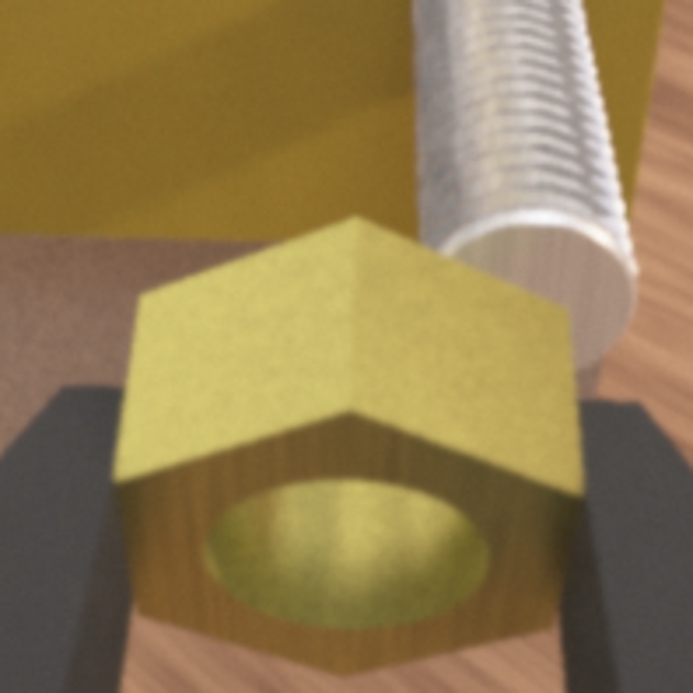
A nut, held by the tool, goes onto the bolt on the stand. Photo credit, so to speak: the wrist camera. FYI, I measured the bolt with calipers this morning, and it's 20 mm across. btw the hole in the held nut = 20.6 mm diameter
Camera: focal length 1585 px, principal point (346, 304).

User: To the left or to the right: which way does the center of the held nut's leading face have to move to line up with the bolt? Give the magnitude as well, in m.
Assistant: Right, 0.0152 m
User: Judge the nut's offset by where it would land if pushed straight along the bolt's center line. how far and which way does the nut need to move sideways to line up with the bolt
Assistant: 15.2 mm right
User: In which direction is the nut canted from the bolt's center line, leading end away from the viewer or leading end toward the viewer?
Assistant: Toward
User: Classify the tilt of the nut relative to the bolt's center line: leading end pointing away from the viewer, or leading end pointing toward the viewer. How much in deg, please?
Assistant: Toward, 12.0°
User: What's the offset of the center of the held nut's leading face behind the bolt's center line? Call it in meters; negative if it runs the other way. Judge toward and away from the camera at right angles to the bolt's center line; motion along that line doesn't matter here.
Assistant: -0.0069
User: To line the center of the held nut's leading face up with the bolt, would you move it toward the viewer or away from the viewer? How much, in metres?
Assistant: Away, 0.0069 m
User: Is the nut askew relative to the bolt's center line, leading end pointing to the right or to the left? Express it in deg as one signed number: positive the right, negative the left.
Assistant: 1.4
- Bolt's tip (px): (529, 304)
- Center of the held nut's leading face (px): (352, 374)
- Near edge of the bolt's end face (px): (529, 222)
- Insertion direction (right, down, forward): [0.02, -0.61, 0.79]
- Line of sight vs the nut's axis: 52.5°
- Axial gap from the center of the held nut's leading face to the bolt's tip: 0.0167 m
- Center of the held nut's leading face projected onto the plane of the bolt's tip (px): (355, 250)
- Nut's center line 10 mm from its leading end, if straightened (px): (350, 461)
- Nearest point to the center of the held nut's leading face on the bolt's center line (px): (544, 430)
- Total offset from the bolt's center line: 0.0166 m
